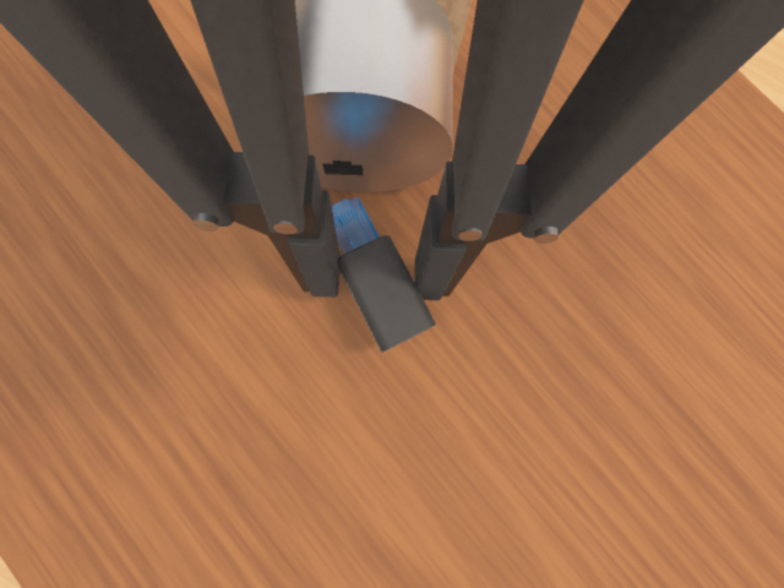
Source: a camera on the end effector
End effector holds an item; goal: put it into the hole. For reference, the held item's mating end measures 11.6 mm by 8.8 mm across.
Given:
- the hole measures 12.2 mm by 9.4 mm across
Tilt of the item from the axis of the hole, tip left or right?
left

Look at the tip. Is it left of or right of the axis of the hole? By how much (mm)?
0.1 mm left
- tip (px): (341, 208)
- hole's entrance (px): (343, 169)
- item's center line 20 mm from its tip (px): (370, 265)
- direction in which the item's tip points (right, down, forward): [-0.45, -0.88, 0.13]
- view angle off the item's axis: 69.3°
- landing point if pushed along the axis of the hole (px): (343, 169)
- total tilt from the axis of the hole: 28.5°
